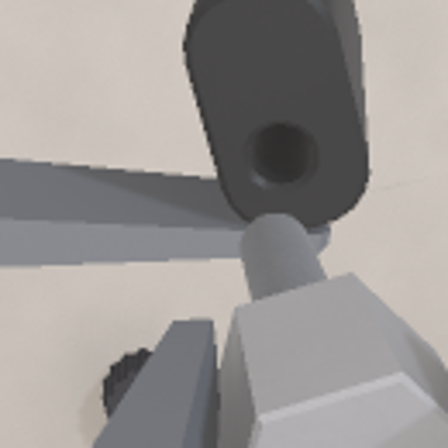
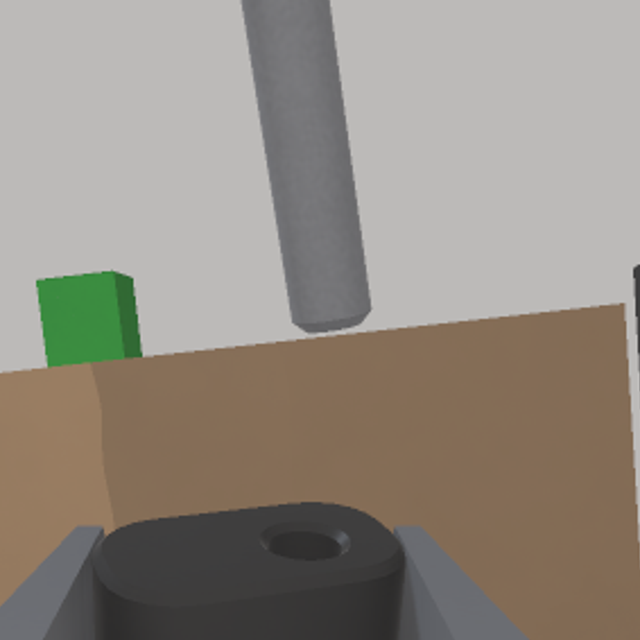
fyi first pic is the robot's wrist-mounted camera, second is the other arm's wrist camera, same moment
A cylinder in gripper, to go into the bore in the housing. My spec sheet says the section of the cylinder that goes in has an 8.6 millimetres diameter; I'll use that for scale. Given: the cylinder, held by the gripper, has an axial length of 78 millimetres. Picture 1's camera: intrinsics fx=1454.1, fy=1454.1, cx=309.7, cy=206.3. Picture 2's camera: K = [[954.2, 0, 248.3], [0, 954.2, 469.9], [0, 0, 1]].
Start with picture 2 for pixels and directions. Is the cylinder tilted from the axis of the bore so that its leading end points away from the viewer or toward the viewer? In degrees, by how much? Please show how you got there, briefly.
If it were straight, the cylinder would be seen about 78° from end-on
It's seen about 83° from end-on
Its tail end leans 83 - 78 = 5° away from the viewer, so its leading end points toward the viewer
Final answer: Toward, 5°

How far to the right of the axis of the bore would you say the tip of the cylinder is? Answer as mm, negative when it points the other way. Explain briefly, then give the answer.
Leading end at (333, 327), bore at (305, 540)
Gap along the axis ≈ 25.1 mm
Pushed straight in, it lands at (320, 539)
Its miss has a component of 15.1 px to the right
Scale that way ≈ 8.61 px/mm
Offset = 15.1 / 8.61 = 1.8 mm
Final answer: 1.8

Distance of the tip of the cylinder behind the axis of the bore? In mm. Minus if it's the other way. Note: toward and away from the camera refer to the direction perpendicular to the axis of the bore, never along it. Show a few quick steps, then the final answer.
Picture 2: leading end at (333, 327), bore at (305, 540)
Picture 1: leading end at (274, 245), bore at (280, 156)
Let g be the gap along the axis, d the offset away from picture 2's camera, and s the offset to the right in picture 2
s ≈ 1.8 mm
In picture 2 it looks 22.9 mm out along the axis: 0.91 g + 0.42 d = 22.9
In picture 1 it looks 0.1 mm across the axis (right is positive): 0.99 d - 0.1 s = 0.1
Solving: g = 25.0 mm, d = 0.3 mm
Final answer: 0.3

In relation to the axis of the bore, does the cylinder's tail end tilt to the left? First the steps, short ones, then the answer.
Leading end at (333, 327)
20 mm back along its center line: (304, 132)
If it were straight, that would be at (345, 129)
The difference has a component of 40.9 px to the left
At about 9.95 px/mm, that's 40.9 / 9.95 = 4.1 mm
Its tail end leans asin(4.1 / 20) = 12° that way, so its leading end points to the right
Final answer: Yes
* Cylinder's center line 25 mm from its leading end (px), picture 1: (293, 302)
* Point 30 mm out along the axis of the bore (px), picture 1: (272, 248)
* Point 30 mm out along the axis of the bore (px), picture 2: (319, 281)
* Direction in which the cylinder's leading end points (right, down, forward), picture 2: [0.17, 0.95, 0.26]
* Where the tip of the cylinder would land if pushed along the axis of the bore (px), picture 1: (280, 168)
